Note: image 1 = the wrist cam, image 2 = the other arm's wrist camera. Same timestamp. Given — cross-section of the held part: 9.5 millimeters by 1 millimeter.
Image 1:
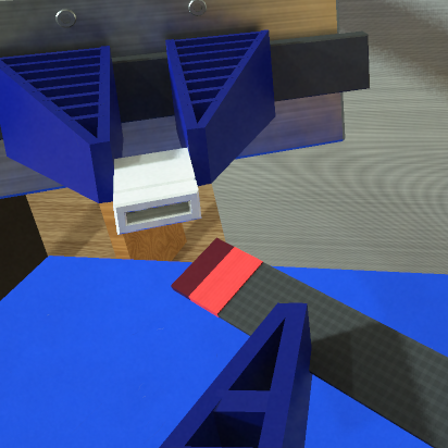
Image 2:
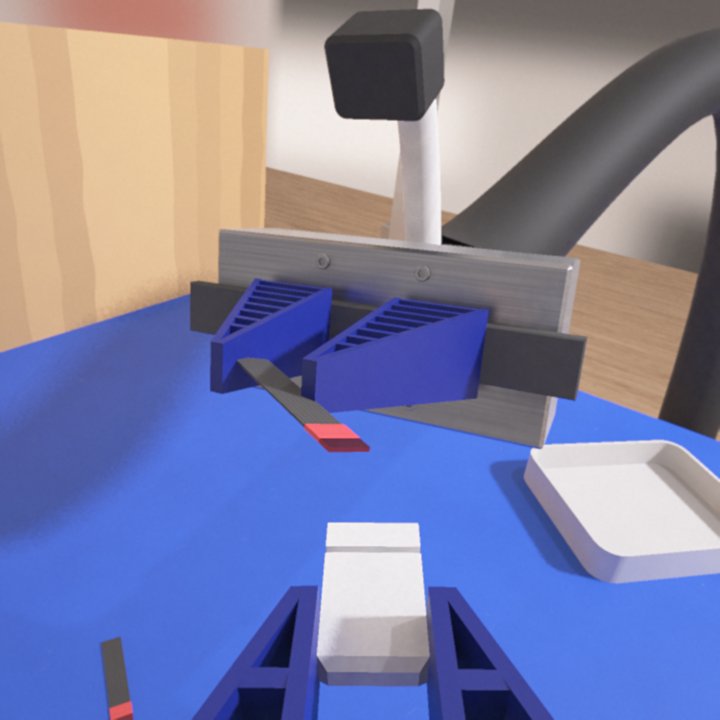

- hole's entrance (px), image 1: [158, 212]
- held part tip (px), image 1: [195, 263]
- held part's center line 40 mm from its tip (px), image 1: [419, 388]
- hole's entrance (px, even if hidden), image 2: [373, 534]
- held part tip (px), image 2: [350, 449]
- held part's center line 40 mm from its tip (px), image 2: [264, 371]
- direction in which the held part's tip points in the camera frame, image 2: [0.53, 0.36, -0.77]
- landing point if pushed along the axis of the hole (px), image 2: [346, 532]
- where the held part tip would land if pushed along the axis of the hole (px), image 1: [183, 205]
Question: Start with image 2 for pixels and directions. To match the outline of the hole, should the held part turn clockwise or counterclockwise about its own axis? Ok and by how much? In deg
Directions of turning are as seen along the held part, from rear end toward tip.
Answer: clockwise, 21 deg
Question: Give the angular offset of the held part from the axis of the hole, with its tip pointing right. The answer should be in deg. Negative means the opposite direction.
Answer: 33
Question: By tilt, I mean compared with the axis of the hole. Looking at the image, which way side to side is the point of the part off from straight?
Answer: Right
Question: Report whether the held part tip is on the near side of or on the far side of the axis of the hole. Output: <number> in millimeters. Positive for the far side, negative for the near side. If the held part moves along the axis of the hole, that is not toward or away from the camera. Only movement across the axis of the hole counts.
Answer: -0.3
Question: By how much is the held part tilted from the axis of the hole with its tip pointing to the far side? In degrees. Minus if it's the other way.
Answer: -7
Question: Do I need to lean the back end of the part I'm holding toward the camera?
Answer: Yes.
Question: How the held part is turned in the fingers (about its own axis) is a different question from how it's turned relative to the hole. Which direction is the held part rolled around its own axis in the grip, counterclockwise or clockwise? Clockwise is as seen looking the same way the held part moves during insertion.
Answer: counterclockwise
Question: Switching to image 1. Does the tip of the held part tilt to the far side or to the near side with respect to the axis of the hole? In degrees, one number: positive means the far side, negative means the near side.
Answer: -7
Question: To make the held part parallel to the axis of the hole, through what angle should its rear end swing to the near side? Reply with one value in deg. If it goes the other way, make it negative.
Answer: 7
